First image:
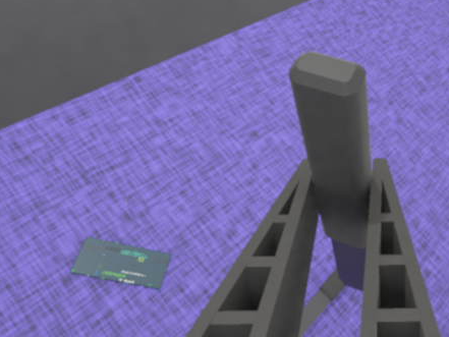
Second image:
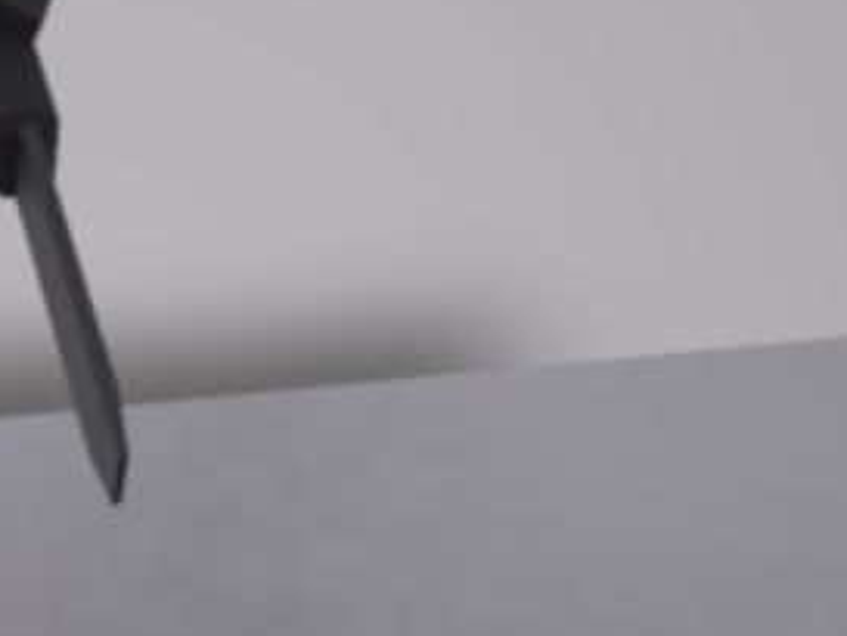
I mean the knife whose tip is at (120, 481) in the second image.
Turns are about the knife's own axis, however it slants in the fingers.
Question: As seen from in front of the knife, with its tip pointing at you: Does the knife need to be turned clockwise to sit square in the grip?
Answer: yes
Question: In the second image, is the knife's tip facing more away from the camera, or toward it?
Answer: toward
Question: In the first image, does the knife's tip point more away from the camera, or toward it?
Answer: away
